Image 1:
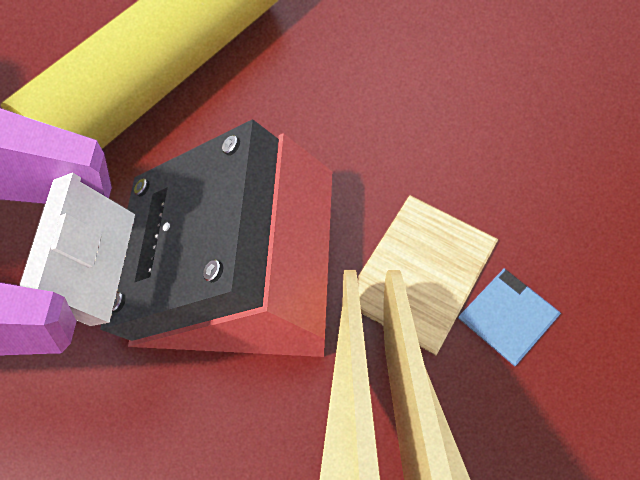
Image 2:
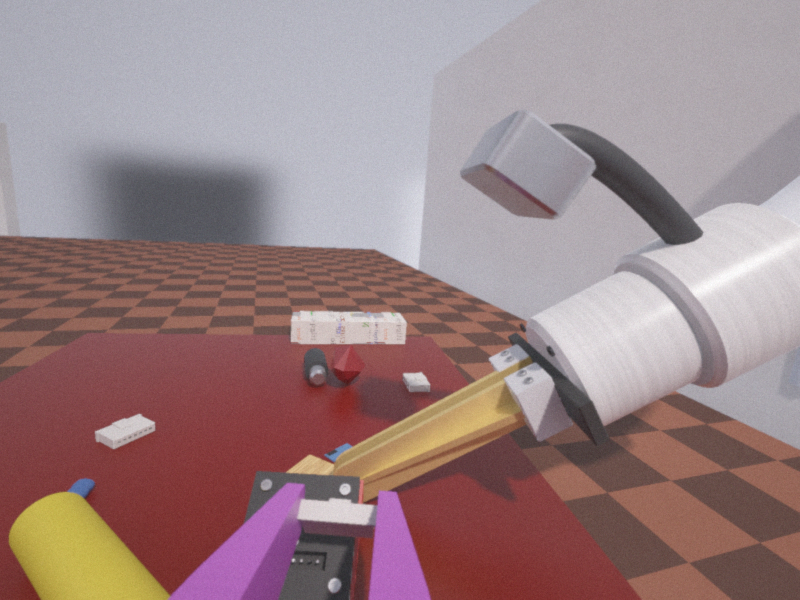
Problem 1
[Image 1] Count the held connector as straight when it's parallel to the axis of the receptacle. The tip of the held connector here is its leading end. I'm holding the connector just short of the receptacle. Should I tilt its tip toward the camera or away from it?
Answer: Toward the camera.
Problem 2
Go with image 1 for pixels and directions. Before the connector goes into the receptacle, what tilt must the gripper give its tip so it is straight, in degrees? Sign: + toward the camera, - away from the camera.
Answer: +4.5°
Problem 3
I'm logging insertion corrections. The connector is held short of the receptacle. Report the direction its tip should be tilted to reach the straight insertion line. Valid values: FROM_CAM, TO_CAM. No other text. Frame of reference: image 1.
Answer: TO_CAM
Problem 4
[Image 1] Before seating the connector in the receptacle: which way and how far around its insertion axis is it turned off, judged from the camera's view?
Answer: clockwise 1.6°
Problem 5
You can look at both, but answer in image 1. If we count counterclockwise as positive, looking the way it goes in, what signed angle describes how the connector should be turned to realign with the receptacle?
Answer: 1.6°
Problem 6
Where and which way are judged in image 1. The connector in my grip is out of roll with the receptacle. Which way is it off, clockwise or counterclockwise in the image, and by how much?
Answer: Clockwise, by 1.6°.
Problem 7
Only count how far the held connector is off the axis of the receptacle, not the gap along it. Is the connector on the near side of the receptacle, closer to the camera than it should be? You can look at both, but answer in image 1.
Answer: Yes
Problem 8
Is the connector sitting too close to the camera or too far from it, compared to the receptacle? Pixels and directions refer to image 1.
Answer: Too close
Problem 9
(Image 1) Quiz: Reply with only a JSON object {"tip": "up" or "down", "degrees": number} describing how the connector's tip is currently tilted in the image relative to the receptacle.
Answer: {"tip": "down", "degrees": 2.5}
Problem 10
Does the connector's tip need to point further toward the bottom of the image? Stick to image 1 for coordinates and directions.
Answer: No
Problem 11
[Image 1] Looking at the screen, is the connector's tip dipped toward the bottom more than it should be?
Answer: Yes
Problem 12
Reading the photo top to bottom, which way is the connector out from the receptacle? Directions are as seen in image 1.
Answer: Toward the bottom
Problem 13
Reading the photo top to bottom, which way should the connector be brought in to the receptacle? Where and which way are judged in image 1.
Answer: Toward the top
